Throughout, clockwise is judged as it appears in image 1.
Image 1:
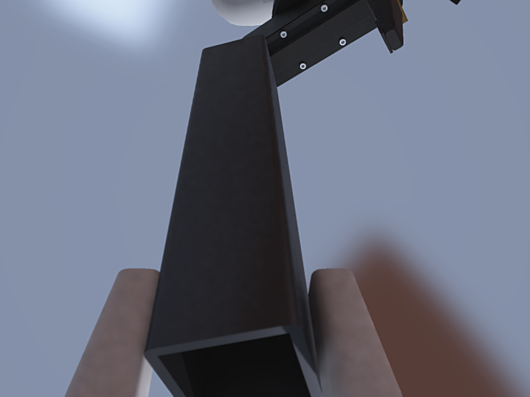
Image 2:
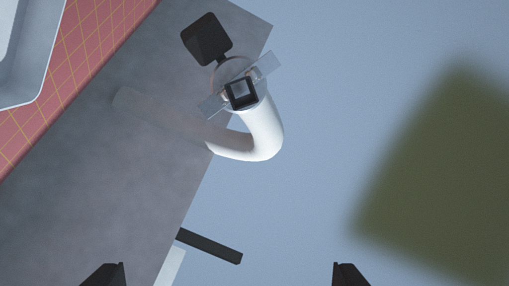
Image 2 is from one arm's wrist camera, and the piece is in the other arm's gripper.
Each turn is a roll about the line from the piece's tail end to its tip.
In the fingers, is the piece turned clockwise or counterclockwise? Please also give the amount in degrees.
counterclockwise, 16°

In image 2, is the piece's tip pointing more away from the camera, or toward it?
toward

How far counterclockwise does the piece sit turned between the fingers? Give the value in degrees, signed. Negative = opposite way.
16
